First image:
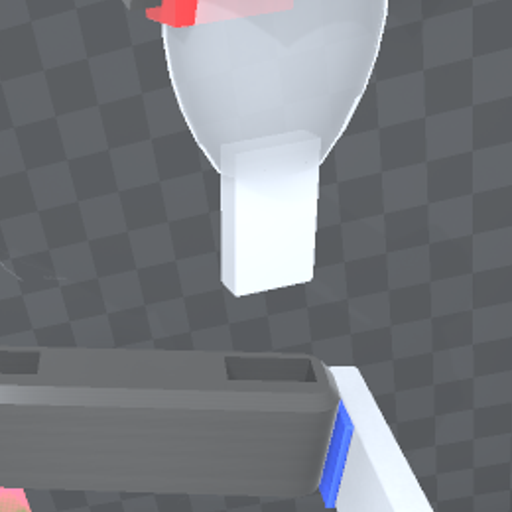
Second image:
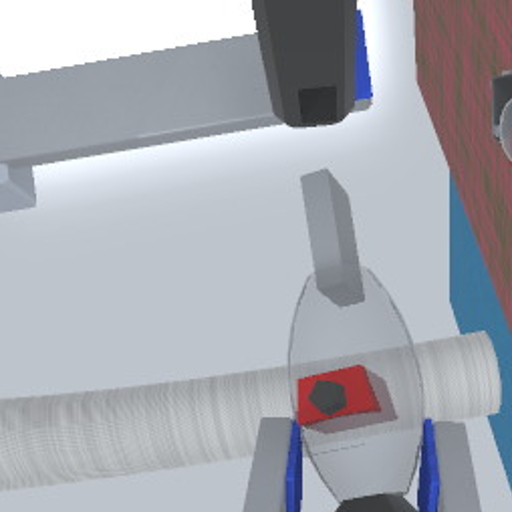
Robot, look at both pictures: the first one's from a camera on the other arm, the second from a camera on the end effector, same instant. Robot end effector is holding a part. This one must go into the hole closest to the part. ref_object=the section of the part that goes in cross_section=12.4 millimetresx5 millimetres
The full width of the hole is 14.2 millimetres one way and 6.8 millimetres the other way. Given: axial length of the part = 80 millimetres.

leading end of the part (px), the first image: [266, 282]
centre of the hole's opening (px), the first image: [269, 368]
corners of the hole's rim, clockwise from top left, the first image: [223, 356], [310, 358], [317, 382], [227, 379]
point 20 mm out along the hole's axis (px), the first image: [289, 256]
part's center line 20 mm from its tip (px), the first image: [270, 147]
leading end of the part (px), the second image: [325, 185]
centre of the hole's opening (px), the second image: [318, 105]
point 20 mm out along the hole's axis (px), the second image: [327, 214]
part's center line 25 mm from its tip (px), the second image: [345, 318]
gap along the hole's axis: 15.6 mm
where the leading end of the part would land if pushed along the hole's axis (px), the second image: [317, 99]
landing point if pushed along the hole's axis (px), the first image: [253, 368]
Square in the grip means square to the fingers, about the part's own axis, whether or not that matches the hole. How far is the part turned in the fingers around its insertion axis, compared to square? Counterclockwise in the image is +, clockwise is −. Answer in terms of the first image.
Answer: 18°
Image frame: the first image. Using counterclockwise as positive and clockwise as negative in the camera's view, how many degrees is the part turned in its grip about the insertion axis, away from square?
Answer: +18°
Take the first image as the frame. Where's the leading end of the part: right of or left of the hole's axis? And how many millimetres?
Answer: 2.6 mm left
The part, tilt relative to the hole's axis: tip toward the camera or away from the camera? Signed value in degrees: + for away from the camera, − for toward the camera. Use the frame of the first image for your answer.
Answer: -2
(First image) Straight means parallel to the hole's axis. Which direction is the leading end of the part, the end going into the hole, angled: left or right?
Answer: right
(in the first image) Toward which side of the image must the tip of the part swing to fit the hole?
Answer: Left
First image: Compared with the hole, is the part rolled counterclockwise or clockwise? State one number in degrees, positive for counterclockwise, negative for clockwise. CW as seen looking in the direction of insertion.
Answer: 17
